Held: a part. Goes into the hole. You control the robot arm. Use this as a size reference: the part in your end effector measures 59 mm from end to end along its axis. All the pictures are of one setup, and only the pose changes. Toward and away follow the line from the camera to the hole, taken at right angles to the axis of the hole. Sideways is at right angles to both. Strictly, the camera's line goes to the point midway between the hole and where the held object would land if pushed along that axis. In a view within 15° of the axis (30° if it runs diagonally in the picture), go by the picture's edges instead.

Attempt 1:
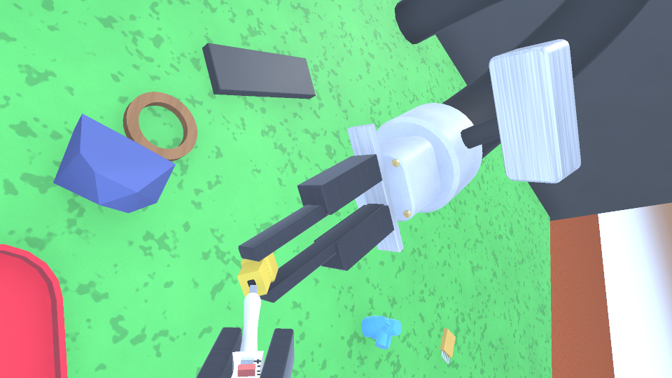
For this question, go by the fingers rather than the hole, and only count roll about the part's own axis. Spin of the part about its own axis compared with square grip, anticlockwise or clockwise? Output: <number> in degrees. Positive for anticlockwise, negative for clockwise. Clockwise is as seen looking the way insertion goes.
-5
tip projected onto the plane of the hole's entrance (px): (254, 287)

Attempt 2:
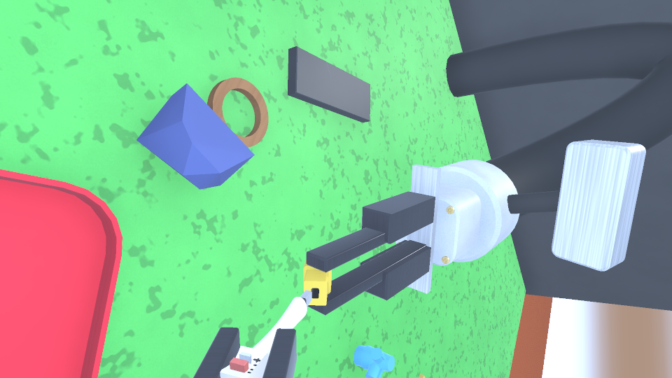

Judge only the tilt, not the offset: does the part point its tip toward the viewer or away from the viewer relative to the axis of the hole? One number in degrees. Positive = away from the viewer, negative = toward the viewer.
-3

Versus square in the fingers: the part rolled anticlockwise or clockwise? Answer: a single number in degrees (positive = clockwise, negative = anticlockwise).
0
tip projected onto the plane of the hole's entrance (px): (309, 289)

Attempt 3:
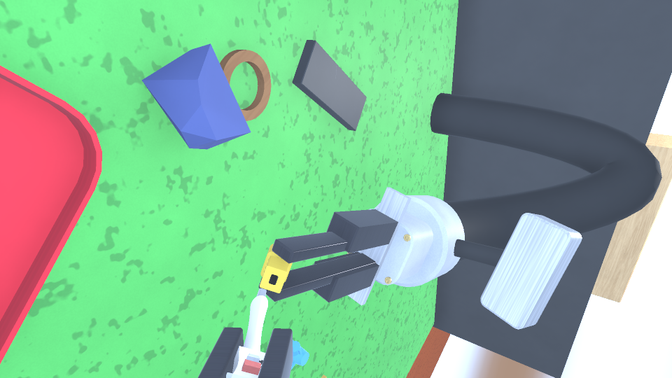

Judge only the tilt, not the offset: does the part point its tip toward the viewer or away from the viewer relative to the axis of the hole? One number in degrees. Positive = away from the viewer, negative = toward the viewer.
2

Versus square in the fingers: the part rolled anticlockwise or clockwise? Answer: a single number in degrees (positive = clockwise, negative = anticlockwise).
21
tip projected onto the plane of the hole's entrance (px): (265, 279)

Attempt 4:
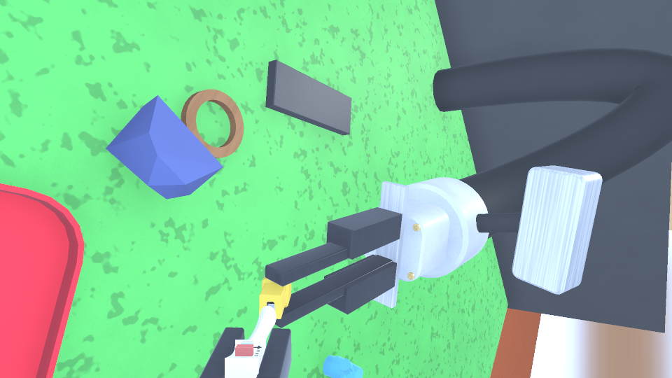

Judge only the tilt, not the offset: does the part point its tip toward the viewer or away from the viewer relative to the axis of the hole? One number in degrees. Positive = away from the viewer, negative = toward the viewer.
12

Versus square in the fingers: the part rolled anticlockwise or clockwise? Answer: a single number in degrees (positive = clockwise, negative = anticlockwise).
0
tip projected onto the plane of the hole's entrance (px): (273, 302)

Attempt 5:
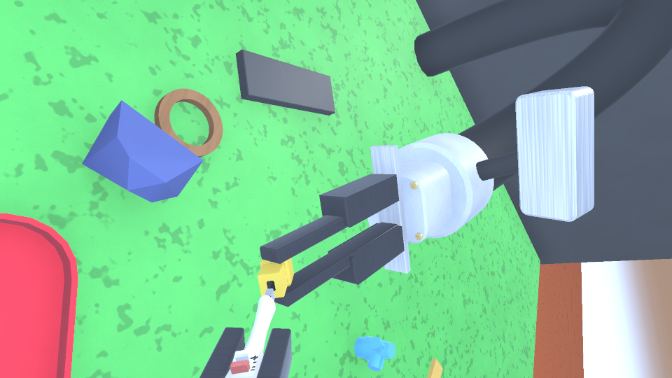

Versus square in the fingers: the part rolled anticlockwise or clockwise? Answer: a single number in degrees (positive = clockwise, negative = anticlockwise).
-10
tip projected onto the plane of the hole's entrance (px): (271, 290)

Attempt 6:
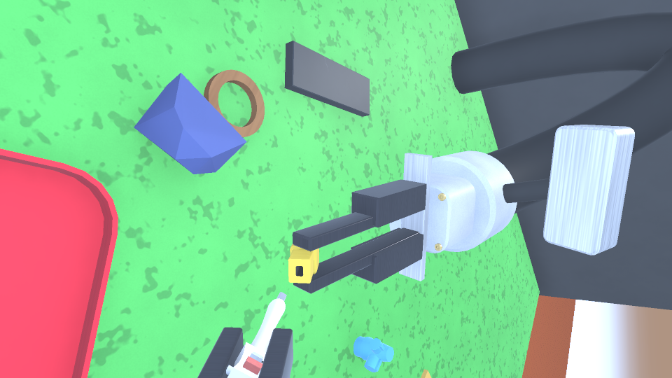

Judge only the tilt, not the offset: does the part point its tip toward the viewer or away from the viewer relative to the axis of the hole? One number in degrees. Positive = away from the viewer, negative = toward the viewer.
2

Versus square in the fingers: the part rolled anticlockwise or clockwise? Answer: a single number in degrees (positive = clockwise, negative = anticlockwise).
29
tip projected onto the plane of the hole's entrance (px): (286, 285)

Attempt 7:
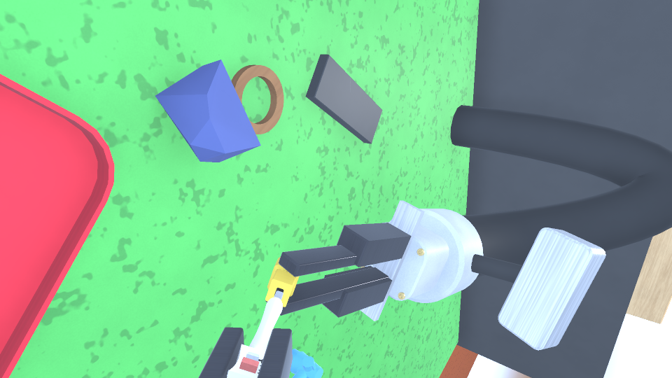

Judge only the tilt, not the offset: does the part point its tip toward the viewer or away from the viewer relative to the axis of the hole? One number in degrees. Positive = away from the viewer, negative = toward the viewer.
1

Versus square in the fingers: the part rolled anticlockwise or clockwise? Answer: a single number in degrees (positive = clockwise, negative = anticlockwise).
17
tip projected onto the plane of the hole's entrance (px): (282, 285)

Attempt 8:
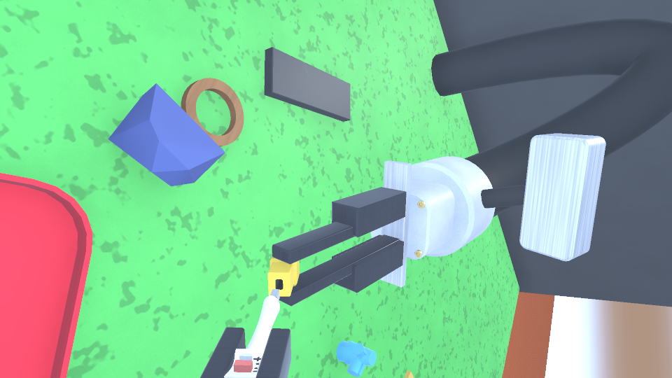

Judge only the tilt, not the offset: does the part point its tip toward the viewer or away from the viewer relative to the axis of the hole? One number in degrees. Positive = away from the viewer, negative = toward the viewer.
0

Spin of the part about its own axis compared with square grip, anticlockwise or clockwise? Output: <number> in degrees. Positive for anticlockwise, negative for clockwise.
0
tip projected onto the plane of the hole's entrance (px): (279, 284)
